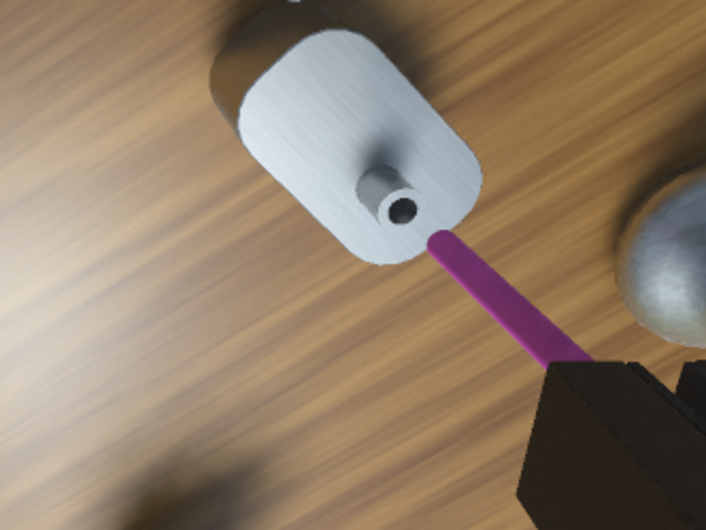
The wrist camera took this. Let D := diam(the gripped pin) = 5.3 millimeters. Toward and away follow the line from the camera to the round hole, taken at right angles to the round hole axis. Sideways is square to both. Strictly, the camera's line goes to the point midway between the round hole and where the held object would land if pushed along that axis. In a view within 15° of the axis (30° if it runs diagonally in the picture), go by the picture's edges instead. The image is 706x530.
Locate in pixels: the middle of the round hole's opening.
(402, 211)
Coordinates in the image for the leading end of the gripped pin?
(441, 243)
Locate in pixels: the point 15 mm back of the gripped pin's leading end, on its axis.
(492, 291)
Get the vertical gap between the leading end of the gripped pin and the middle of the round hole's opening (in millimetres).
12
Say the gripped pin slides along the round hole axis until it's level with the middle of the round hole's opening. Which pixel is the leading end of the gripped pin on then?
(409, 210)
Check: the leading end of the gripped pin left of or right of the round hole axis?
Right
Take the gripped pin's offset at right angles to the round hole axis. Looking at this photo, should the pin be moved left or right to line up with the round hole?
It should be moved left.
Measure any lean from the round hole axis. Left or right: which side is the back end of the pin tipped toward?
Right
